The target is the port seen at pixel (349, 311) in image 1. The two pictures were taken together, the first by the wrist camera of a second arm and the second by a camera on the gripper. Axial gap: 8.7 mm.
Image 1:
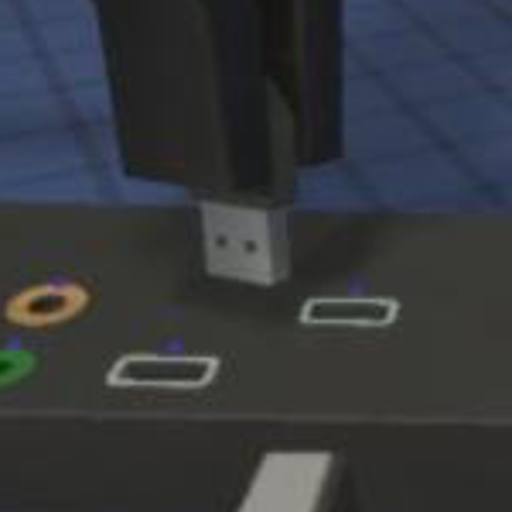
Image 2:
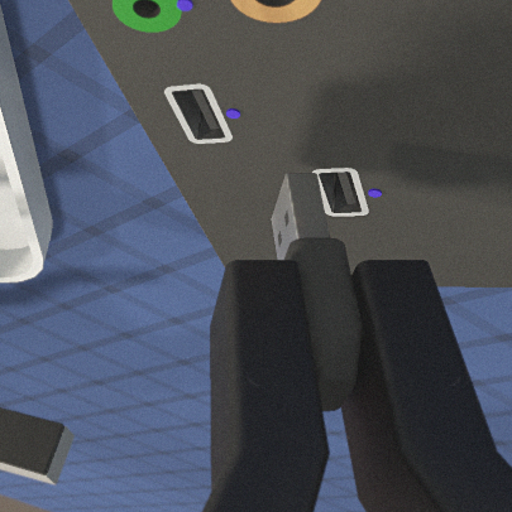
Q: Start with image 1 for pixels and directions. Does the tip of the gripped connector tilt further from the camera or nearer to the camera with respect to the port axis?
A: nearer
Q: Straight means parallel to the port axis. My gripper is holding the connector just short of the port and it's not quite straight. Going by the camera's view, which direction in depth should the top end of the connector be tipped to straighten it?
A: Toward the camera
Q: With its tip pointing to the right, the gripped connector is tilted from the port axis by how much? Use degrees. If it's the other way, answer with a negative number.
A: -4
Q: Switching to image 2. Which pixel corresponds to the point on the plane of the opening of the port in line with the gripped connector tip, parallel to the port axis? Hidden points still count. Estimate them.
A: (297, 147)
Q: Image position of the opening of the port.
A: (340, 193)
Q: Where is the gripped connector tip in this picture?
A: (293, 196)
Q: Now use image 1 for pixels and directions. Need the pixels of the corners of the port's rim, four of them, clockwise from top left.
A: (313, 301), (391, 303), (386, 321), (306, 319)
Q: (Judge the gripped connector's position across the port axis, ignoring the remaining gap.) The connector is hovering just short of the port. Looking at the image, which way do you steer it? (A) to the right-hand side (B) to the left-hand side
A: A
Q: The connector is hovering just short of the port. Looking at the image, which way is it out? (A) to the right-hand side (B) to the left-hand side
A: B
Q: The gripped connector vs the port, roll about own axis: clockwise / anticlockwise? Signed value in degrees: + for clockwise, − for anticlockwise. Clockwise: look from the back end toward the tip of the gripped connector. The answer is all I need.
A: 23
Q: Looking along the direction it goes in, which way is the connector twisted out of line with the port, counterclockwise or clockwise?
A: It's twisted 23° clockwise out of line.
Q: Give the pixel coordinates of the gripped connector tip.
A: (248, 276)
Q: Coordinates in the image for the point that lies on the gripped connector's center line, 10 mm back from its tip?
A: (244, 212)
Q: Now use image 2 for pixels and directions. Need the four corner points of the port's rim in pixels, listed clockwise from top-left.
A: (317, 172), (350, 171), (362, 212), (332, 213)
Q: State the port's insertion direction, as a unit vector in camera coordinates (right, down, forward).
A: [0.21, -0.84, 0.51]
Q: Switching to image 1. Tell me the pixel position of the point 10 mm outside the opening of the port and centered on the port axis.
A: (343, 257)
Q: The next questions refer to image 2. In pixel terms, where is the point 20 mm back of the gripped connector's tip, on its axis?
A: (315, 319)
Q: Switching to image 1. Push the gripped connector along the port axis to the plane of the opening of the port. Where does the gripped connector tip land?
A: (256, 323)
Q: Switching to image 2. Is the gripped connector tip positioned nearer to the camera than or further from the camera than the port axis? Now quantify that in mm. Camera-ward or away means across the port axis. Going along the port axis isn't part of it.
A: nearer, 12 mm
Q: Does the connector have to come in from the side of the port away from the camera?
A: No
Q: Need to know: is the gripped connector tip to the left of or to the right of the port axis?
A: left
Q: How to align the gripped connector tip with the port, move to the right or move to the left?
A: right
